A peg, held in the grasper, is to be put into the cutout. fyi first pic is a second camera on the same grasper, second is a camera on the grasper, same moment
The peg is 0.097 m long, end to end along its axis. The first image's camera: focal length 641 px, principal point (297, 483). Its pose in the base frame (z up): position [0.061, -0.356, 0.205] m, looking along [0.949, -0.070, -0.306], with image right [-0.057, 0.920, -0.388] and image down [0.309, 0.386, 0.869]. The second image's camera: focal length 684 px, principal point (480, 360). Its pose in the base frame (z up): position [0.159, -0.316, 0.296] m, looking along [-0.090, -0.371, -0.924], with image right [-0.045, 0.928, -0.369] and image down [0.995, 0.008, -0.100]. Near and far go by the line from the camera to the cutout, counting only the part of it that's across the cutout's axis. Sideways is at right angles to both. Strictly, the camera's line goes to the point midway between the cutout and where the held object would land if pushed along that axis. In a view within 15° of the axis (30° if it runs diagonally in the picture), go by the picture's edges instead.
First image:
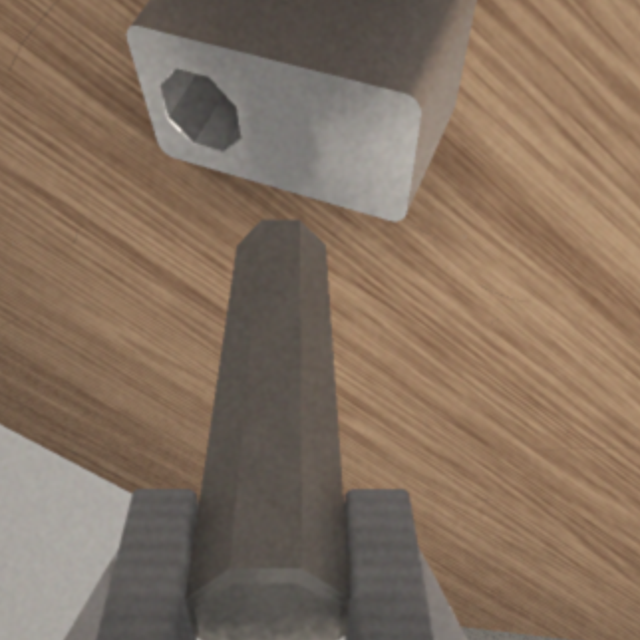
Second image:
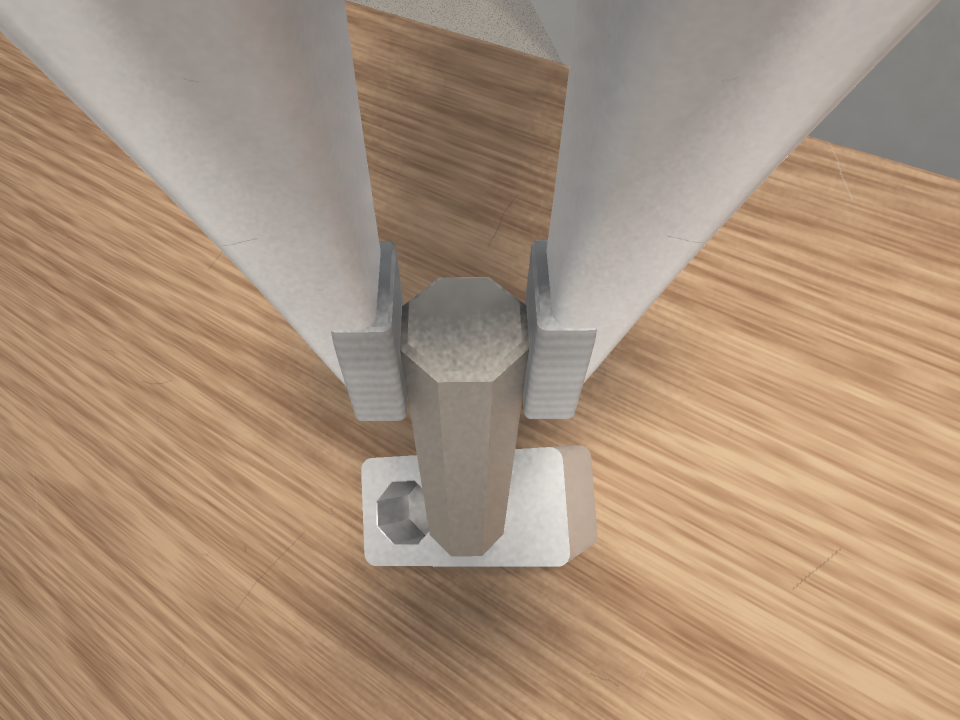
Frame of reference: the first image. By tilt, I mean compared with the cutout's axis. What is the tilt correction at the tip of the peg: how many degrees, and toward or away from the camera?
32.6° toward the camera
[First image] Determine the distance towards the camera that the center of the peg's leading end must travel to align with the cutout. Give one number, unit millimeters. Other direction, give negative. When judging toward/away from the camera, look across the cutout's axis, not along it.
-19
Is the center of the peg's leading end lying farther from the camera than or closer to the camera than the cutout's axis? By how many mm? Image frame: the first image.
Closer, 19 mm
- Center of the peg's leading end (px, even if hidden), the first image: (281, 260)
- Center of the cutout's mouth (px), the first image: (200, 113)
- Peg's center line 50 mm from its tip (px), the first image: (276, 393)
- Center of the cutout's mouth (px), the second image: (404, 512)
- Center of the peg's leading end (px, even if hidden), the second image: (466, 521)
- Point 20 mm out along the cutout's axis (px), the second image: (374, 519)
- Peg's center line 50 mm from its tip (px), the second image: (465, 446)
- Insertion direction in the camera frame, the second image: [0.37, 0.10, 0.92]
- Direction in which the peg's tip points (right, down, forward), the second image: [-0.01, 0.52, 0.85]
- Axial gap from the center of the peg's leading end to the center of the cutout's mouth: 36 mm
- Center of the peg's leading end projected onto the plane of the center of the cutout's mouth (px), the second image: (509, 508)
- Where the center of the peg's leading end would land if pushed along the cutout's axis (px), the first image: (339, 149)
